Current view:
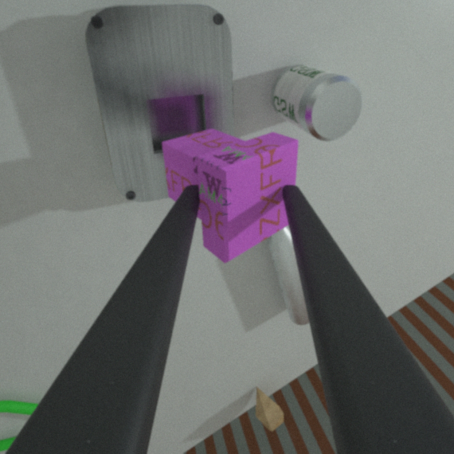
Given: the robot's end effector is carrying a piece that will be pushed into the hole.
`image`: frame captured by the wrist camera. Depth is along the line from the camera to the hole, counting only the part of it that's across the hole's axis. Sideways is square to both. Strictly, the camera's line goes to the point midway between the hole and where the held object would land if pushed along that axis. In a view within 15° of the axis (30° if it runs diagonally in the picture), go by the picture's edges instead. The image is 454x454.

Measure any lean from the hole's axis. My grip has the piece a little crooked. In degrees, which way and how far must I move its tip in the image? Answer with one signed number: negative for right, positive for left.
-21°

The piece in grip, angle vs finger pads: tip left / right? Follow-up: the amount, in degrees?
Left, 42°

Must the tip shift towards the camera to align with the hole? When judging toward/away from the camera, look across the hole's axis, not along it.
Yes
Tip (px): [190, 162]
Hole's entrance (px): [178, 124]
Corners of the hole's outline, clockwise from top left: [145, 99], [203, 93], [207, 146], [153, 154]
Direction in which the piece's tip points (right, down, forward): [-0.67, -0.30, 0.68]
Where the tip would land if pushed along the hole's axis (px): [182, 147]
